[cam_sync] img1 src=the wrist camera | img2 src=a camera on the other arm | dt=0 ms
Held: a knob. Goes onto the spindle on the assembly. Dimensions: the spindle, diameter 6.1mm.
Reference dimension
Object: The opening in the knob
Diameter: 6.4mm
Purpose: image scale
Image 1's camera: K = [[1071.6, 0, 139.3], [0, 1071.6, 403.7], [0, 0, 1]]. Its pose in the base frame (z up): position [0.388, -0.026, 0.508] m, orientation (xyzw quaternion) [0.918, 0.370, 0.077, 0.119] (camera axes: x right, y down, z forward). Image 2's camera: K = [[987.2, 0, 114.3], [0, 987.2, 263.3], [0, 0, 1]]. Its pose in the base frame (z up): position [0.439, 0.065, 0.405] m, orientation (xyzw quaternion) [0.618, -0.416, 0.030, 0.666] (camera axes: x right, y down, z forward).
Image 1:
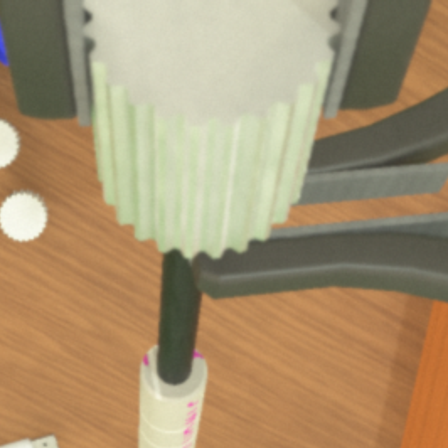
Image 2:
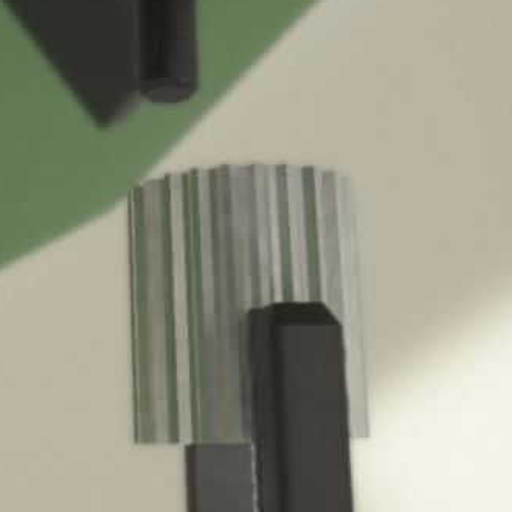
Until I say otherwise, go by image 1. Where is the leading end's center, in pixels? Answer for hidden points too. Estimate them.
(200, 165)

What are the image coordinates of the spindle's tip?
(194, 160)

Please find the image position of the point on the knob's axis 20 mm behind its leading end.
(209, 41)

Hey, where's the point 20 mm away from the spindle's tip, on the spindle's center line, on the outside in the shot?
(205, 45)

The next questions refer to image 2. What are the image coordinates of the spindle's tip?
(168, 95)

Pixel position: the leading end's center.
(238, 192)

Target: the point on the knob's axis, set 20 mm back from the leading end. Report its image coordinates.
(248, 404)

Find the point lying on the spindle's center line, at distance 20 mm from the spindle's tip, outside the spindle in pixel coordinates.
(173, 301)

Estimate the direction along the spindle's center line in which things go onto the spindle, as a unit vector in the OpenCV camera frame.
[-0.01, -0.98, 0.20]

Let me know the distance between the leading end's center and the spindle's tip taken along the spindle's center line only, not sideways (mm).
9.4 mm

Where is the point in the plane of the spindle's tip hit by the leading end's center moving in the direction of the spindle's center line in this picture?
(234, 98)

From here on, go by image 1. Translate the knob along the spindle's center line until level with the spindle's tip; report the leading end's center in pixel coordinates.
(195, 211)

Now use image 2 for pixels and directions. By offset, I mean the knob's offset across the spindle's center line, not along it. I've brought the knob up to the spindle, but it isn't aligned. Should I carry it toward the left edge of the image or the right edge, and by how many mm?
The left edge, 6.4 mm

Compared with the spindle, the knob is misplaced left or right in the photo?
Right

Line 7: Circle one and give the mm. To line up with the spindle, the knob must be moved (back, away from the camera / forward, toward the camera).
Forward, toward the camera, 1.7 mm

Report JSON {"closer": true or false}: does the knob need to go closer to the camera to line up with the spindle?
{"closer": true}

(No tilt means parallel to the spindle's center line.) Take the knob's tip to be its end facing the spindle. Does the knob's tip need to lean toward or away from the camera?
It needs to lean away from the camera.

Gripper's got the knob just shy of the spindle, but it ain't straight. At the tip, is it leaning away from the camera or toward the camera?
Toward
